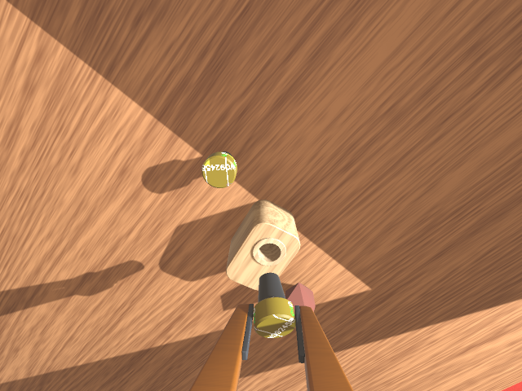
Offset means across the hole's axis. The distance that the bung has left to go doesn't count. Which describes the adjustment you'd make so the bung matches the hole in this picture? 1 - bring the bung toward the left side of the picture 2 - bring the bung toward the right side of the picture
2
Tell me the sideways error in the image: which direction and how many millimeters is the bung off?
Left, 1.2 mm
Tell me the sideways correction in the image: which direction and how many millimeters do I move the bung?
Right, 1.2 mm
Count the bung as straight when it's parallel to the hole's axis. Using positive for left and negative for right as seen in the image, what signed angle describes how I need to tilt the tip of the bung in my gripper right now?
-3.8°
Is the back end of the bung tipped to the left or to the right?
right
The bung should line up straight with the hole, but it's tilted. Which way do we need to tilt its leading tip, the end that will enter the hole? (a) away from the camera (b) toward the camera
a
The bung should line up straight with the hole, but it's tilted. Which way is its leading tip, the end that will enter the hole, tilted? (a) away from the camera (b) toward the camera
b
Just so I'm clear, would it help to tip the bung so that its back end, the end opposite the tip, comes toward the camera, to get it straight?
Yes
